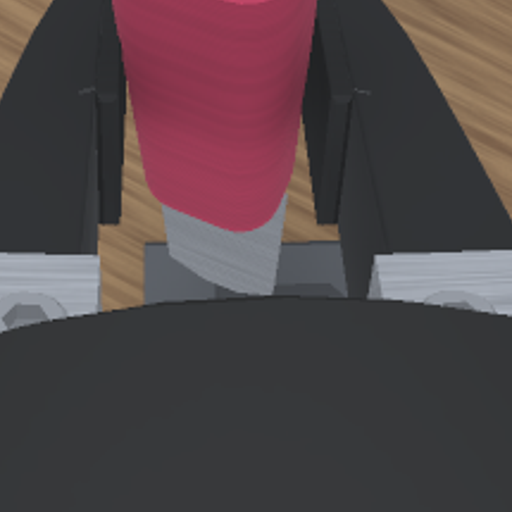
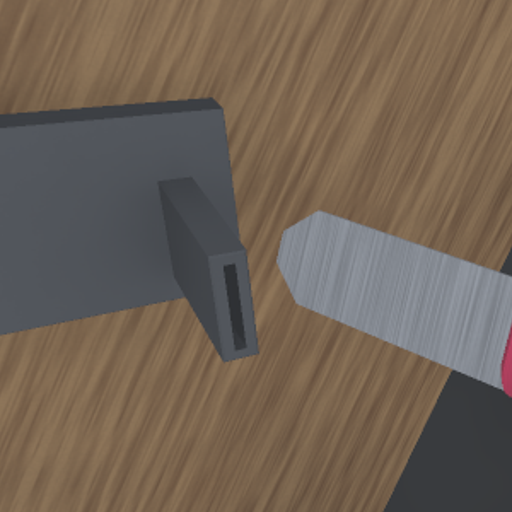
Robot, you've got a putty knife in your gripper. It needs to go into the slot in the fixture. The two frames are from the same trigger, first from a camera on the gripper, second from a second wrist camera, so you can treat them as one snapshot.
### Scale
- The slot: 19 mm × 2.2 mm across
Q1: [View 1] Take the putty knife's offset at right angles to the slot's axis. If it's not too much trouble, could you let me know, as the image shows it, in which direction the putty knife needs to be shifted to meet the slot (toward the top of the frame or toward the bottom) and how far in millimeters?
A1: Toward the bottom of the frame, 9 mm
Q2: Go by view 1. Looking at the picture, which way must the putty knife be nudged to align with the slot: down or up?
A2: Down
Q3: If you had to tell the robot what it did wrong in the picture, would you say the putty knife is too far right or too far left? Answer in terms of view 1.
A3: I'd say it's too far left.
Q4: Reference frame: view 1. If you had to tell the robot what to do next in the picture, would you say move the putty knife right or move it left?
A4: I'd say move it right.
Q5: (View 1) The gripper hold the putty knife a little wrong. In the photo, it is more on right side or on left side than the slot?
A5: Left side
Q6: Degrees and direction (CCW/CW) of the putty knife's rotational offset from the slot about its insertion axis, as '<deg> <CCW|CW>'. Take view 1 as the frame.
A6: 23 CW
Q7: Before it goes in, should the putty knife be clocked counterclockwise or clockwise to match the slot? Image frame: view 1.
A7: counterclockwise
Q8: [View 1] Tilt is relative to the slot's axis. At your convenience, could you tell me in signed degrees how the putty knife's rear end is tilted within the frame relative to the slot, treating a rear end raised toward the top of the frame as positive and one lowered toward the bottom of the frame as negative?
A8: +21°
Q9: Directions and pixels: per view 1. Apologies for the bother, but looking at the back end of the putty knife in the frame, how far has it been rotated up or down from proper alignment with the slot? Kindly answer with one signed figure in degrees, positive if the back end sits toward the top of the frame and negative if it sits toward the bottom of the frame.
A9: +21°
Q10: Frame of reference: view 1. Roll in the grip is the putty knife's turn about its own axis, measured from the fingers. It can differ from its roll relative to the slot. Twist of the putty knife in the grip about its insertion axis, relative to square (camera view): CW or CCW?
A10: CW
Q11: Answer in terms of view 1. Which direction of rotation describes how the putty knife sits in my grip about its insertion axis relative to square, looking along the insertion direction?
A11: Clockwise
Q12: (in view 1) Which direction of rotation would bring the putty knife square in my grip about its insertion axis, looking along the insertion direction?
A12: Counterclockwise
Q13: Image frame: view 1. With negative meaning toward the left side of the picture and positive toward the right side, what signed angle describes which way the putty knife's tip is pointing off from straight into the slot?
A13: +3°
